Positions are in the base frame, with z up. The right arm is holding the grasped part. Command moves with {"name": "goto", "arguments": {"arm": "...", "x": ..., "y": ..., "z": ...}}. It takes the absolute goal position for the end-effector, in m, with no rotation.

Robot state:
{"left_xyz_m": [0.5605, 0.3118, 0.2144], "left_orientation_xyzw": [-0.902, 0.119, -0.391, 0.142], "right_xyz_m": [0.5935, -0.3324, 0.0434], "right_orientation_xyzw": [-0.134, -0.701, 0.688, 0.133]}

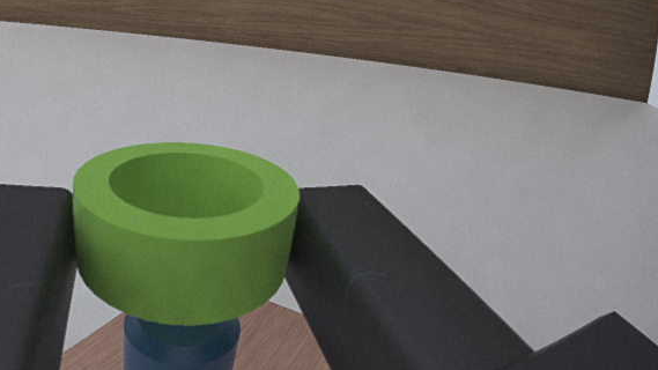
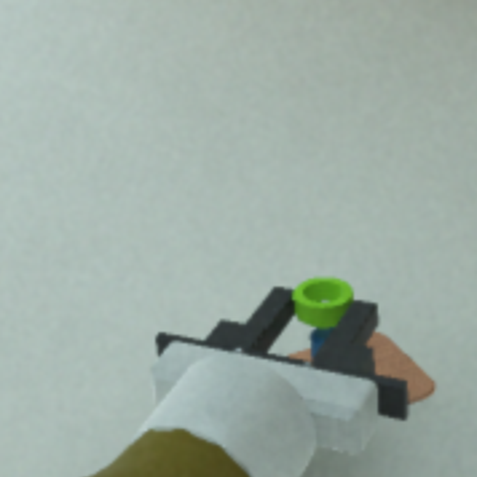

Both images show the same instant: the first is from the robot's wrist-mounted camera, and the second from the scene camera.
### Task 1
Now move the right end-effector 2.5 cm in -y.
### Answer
{"name": "goto", "arguments": {"arm": "right", "x": 0.5935, "y": -0.3574, "z": 0.0434}}
